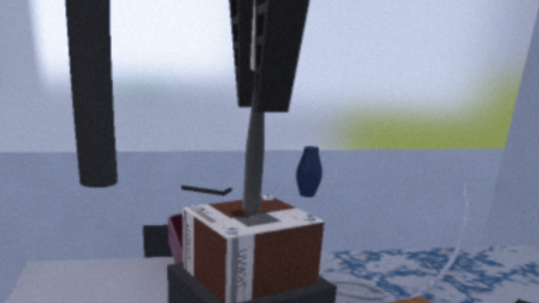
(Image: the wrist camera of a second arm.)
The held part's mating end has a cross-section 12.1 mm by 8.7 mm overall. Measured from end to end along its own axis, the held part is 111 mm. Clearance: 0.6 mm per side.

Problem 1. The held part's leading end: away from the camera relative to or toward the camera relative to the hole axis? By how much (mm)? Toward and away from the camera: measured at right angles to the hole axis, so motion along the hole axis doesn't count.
Hard to tell from this view: probably between 3.0 mm toward and 7.0 mm away. A closer look or another angle would help.

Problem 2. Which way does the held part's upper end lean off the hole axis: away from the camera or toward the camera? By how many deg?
Toward, 4 degrees

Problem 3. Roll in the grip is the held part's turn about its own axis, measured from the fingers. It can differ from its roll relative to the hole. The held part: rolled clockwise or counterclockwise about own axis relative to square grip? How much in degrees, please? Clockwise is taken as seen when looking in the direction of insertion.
Unclear from this view: somewhere between 14 degrees clockwise and 15 degrees counterclockwise. A closer look or another angle would help.

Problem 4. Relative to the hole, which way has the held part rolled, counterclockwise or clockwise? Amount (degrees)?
Unclear from this view: probably between 30 degrees clockwise and 1 degree clockwise. I'd look again from closer, or from another side.

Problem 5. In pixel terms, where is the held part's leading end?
x=250, y=213

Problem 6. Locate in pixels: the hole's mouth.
x=240, y=213

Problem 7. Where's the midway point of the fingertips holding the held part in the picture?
x=261, y=109

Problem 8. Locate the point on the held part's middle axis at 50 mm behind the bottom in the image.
x=257, y=119

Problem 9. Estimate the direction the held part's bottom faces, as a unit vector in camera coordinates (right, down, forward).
[-0.04, 0.88, 0.47]

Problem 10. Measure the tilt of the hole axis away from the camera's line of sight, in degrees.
72 degrees

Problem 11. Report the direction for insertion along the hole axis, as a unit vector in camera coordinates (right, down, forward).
[-0.02, 0.91, 0.41]

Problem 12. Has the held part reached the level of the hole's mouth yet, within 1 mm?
Yes

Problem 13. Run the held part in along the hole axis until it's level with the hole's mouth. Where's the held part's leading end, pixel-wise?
x=250, y=214

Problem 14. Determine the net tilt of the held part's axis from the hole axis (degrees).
4 degrees
